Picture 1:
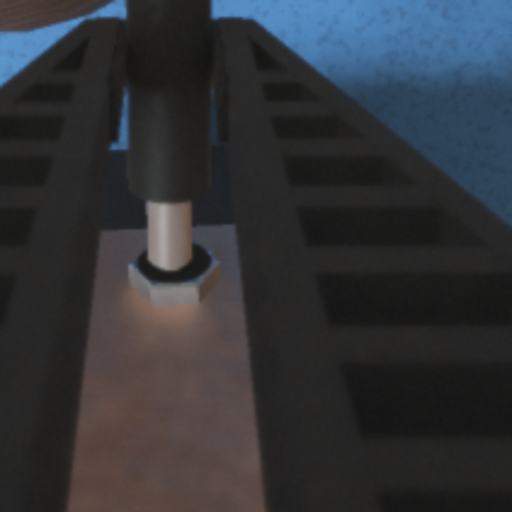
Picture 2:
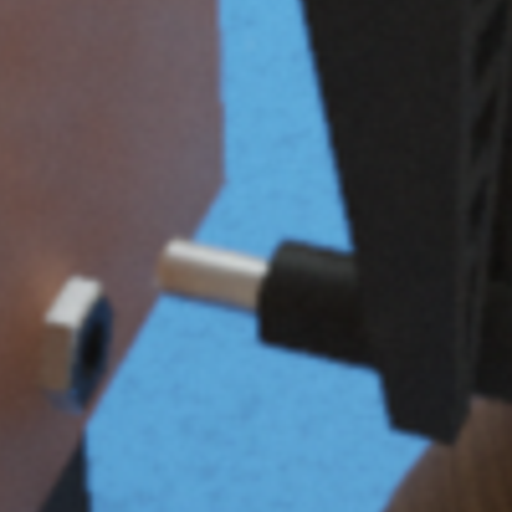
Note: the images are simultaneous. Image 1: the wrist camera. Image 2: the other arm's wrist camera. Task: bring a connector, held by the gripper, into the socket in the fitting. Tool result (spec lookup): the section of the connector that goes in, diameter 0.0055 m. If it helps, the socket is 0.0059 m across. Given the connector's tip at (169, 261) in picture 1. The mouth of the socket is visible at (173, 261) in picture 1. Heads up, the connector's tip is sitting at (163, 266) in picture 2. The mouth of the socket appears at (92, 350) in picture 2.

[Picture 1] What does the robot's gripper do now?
Tilt the connector's tail end 3 degrees to the left, pivoting on its tip. Shift the connector 1 mm to the right and 12 mm further from the camera. Then guide it straight in.
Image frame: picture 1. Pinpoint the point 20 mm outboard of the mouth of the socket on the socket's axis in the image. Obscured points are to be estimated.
(166, 131)
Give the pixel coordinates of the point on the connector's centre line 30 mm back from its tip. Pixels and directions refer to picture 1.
(169, 38)
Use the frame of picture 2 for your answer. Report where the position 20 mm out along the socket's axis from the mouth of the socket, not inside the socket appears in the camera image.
(291, 390)
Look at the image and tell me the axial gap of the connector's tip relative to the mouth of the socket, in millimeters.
8 mm
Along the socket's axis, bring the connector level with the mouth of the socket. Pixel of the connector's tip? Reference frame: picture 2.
(86, 251)
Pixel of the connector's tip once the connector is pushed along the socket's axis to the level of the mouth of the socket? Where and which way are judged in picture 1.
(172, 314)
